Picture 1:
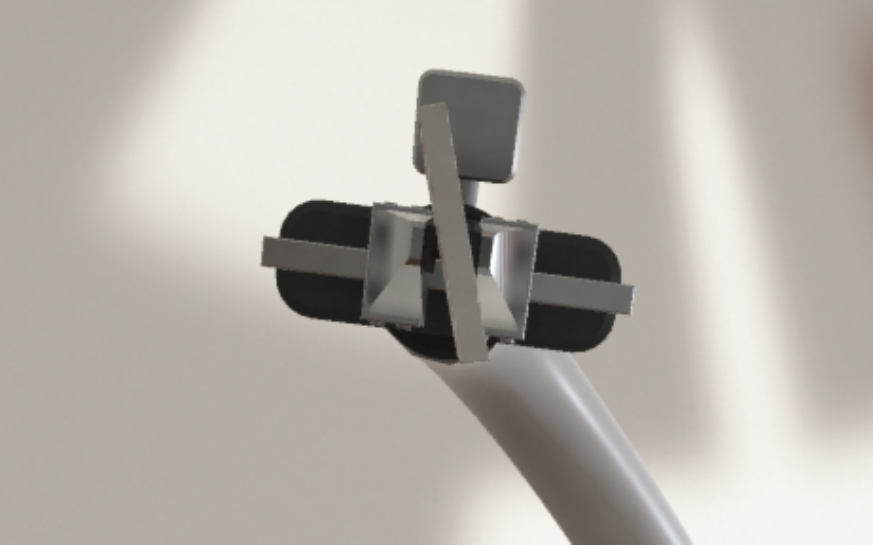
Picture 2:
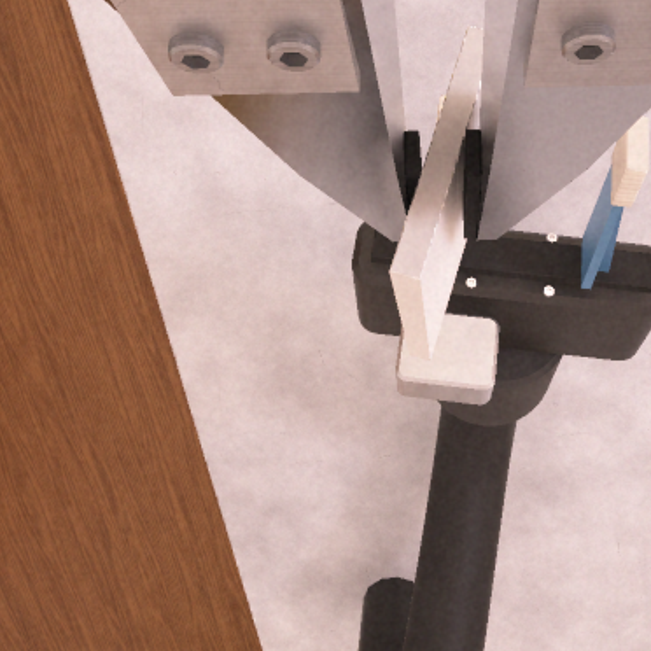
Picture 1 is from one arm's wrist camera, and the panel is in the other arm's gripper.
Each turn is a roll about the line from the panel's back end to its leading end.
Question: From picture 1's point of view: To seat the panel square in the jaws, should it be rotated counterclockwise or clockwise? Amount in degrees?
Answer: clockwise, 17 degrees

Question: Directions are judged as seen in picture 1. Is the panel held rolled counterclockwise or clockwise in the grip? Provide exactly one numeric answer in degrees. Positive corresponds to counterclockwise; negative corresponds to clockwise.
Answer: 17
